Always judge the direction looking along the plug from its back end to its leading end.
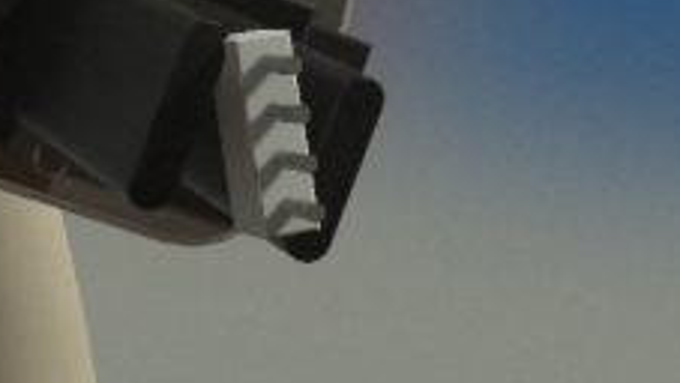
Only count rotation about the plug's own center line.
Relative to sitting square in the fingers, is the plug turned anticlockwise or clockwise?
clockwise
